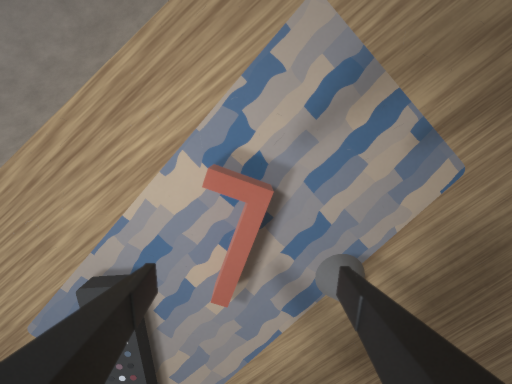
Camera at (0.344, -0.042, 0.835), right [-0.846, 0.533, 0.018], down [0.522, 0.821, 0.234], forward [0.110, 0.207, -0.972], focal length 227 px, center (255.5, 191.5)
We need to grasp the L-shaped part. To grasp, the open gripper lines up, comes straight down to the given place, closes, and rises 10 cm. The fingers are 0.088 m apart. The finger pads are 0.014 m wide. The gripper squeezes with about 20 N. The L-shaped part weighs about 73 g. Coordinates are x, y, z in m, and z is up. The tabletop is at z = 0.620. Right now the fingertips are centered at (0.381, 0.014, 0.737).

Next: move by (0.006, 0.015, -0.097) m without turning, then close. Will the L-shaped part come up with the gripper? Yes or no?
Yes

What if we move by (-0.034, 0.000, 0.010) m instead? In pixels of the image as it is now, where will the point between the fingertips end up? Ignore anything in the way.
(315, 254)

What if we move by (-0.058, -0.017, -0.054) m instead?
(307, 171)

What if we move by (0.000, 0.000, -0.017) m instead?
(248, 261)

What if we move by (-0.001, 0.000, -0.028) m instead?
(250, 250)

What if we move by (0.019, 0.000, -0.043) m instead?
(226, 254)

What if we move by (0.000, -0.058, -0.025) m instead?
(191, 172)

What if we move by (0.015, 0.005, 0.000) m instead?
(228, 301)
